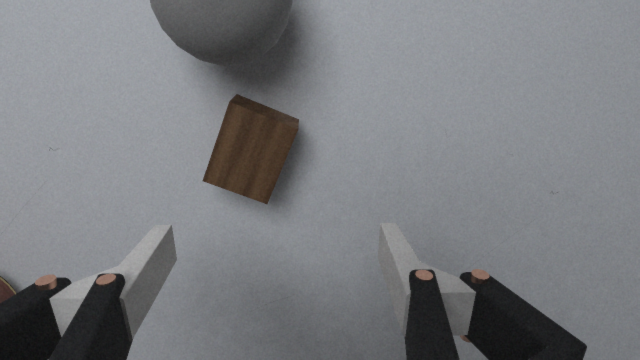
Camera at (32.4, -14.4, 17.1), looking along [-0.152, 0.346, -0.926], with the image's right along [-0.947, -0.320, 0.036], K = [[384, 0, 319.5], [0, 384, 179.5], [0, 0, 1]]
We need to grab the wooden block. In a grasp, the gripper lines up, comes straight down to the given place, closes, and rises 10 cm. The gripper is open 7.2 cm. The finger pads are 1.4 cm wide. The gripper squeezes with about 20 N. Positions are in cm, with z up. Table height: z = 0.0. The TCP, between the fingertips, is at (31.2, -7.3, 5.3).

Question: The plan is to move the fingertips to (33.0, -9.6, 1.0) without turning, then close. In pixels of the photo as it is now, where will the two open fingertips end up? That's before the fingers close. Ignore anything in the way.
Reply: (172, 133) and (341, 133)

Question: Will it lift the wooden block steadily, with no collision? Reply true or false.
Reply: true
